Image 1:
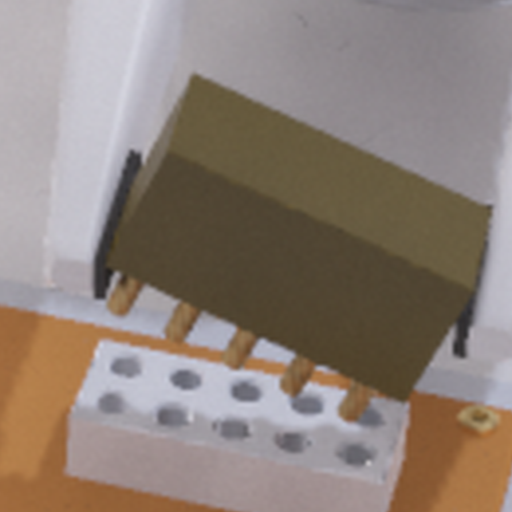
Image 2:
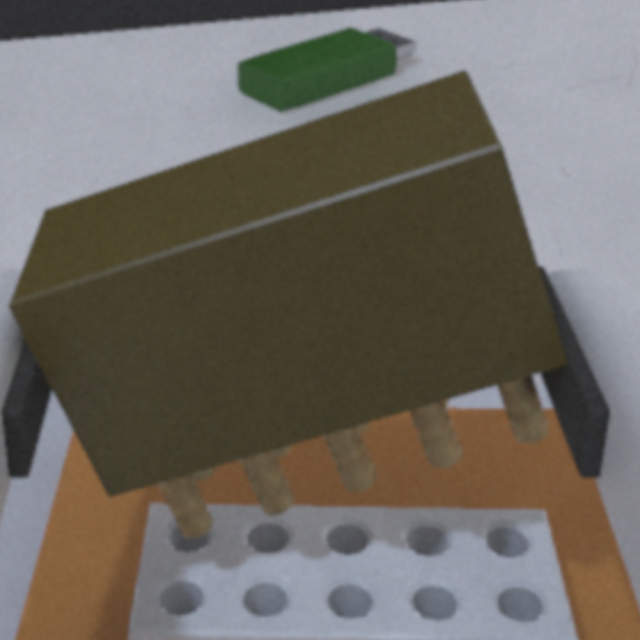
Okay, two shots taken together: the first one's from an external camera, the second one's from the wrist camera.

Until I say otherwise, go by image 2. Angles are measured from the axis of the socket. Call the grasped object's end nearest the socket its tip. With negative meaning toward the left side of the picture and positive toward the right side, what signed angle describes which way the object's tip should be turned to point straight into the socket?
-19°
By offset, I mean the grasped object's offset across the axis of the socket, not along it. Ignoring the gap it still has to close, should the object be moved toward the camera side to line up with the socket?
Yes
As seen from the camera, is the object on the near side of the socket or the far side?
far
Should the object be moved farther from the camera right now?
No
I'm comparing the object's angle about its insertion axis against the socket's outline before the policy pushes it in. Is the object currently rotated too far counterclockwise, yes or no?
Yes.
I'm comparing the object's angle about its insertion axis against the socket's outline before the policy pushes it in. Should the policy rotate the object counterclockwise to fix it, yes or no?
No.
